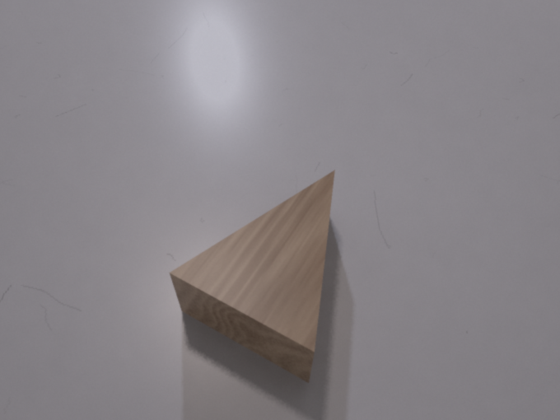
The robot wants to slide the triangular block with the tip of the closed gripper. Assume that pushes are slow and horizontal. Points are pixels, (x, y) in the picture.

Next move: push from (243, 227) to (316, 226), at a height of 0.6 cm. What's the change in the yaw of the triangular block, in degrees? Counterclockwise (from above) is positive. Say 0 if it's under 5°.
-18
